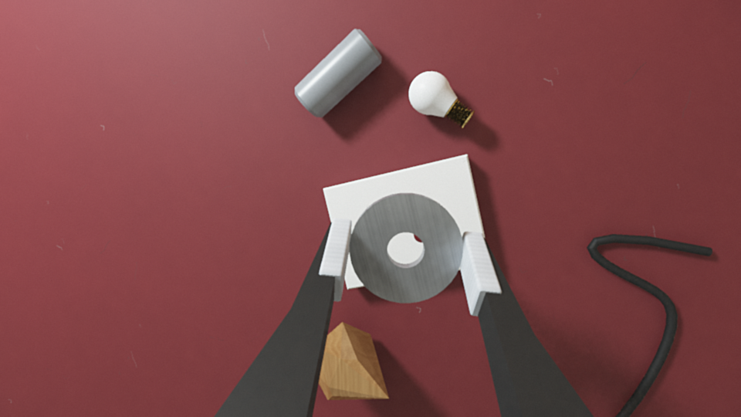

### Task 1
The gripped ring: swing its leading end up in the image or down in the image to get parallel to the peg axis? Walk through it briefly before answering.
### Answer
Leading end at (405, 246)
10 mm back along its center line: (406, 254)
If it were straight, that would be at (402, 252)
The difference has a component of 2.2 px down in the image
At about 2.6 px/mm, that's 2.2 / 2.6 = 0.8 mm
Its tail end leans asin(0.8 / 10) = 5° that way, so its leading end points up in the image
=> down
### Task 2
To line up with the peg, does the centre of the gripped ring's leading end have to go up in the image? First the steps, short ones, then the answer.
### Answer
Leading end at (405, 246), peg at (421, 235)
Gap along the axis ≈ 12.3 mm
Pushed straight on, it lands at (407, 240)
Its miss has a component of 6.1 px down in the image
Scale that way ≈ 2.27 px/mm
Offset = 6.1 / 2.27 = 2.7 mm
=> yes
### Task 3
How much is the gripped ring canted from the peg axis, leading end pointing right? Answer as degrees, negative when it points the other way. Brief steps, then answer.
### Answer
Leading end at (405, 246)
10 mm back along its center line: (406, 254)
If it were straight, that would be at (402, 252)
The difference has a component of 4.2 px right
At about 2.66 px/mm, that's 4.2 / 2.66 = 1.6 mm
Its tail end leans asin(1.6 / 10) = 9° that way, so its leading end points left
=> -9
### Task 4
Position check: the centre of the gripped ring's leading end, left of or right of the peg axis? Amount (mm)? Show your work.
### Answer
Leading end at (405, 246), peg at (421, 235)
Gap along the axis ≈ 12.3 mm
Pushed straight on, it lands at (407, 240)
Its miss has a component of 13.5 px left
Scale that way ≈ 2.32 px/mm
Offset = 13.5 / 2.32 = 5.8 mm
=> 5.8 mm left
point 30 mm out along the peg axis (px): (416, 250)
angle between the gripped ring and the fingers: 21°
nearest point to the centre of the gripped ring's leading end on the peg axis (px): (419, 240)
